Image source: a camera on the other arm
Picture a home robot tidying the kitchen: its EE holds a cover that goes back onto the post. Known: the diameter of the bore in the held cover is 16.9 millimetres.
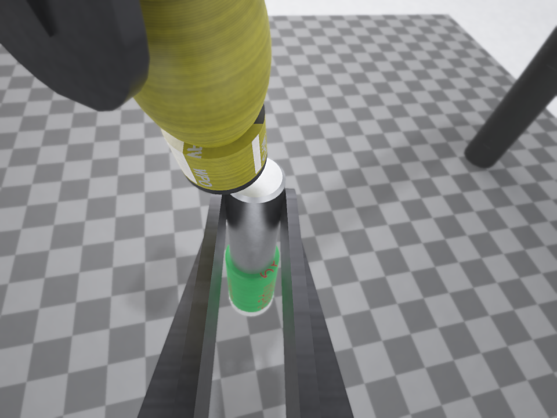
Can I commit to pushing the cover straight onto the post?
No. Swing the cover's rear end 5 deg right and 12 deg to the far side, pivoting on its leading end. Shift the cover 7 mm right. Then guide it straight on.
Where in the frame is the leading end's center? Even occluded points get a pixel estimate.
(224, 156)
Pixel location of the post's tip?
(254, 175)
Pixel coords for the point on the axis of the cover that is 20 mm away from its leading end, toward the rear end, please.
(208, 97)
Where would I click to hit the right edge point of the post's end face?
(282, 175)
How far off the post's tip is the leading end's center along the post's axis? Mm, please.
7 mm
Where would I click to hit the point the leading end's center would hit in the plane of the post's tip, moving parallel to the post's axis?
(225, 176)
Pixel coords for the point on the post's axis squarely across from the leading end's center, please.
(255, 155)
